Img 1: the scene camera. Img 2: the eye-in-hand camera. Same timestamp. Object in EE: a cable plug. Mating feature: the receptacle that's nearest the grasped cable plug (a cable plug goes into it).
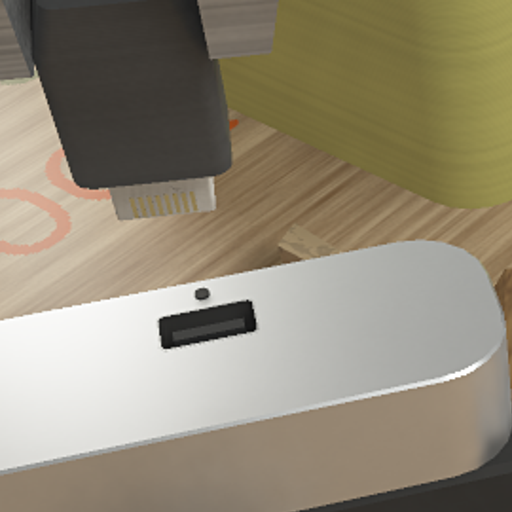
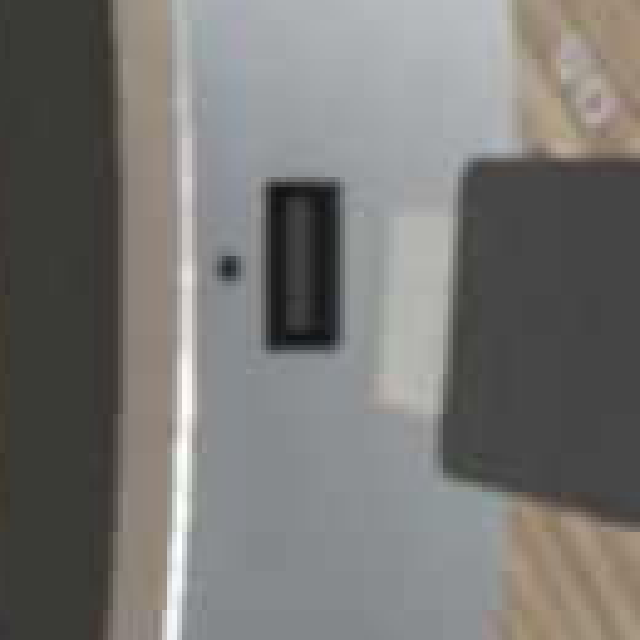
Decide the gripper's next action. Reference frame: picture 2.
Swing the cable plug's back end 4 deg down in the image and 15 deg toward the camera, pivoting on its tip. Roll it 5 deg counterclockwise, as seen from its back end. Move the cable plug 1.0 mm up in the image. Then guide it straight in.
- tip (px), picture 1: (166, 197)
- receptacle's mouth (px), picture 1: (207, 324)
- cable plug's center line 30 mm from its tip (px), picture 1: (116, 6)
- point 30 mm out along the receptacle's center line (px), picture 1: (155, 121)
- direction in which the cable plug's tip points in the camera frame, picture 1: [-0.02, 0.50, 0.86]
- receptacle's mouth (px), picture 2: (303, 266)
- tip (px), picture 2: (416, 308)
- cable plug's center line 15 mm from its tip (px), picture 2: (583, 330)
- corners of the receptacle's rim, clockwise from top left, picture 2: (262, 179), (341, 178), (341, 351), (262, 353)
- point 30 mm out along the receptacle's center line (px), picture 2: (490, 308)
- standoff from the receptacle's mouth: 19.8 mm
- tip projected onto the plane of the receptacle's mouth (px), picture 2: (303, 280)
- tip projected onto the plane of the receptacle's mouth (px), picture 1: (199, 326)
